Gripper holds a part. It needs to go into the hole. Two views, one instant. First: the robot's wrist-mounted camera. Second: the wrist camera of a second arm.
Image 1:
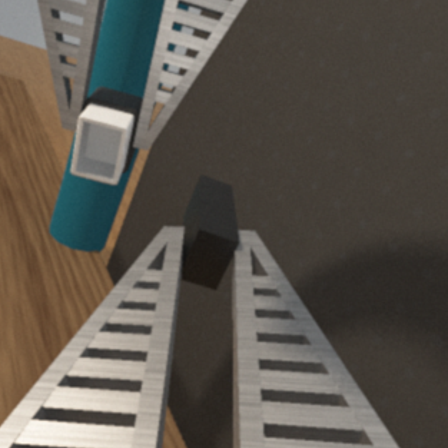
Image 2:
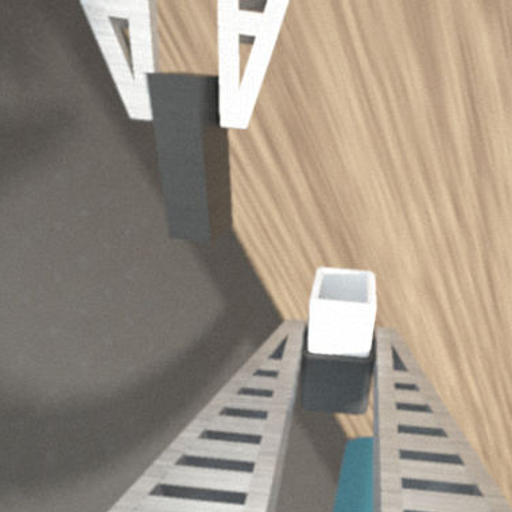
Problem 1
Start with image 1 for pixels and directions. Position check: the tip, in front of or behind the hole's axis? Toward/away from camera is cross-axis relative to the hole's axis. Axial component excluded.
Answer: behind
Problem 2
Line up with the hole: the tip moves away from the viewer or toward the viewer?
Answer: toward
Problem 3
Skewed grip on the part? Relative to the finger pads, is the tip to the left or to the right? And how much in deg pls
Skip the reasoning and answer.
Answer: left, 2°
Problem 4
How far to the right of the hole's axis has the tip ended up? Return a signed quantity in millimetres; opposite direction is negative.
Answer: +30
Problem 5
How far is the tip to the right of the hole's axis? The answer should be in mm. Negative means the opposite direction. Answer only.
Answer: +30
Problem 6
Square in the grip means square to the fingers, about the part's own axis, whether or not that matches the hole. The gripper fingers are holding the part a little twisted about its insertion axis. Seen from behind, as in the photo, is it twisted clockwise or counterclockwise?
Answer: Clockwise
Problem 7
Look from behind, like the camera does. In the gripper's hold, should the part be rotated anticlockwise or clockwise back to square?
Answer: It should be rotated anticlockwise by 19 degrees.
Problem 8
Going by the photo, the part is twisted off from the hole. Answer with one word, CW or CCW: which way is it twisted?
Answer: CW
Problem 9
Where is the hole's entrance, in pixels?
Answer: (98, 151)
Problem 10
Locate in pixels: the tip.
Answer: (207, 201)
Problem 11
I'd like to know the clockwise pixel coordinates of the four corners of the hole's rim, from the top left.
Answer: (83, 121), (122, 131), (112, 180), (75, 171)
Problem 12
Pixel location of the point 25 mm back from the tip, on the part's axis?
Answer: (207, 253)
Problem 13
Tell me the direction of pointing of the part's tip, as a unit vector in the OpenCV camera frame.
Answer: [0.03, -0.48, 0.87]
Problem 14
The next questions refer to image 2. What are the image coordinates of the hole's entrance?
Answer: (344, 285)
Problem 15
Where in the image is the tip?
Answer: (203, 230)
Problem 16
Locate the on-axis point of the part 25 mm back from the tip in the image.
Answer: (190, 92)
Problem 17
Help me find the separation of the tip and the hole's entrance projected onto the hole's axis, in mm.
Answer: 9 mm
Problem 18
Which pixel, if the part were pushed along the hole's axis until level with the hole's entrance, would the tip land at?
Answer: (207, 269)
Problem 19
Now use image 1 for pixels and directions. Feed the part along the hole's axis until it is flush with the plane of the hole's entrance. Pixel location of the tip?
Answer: (206, 187)
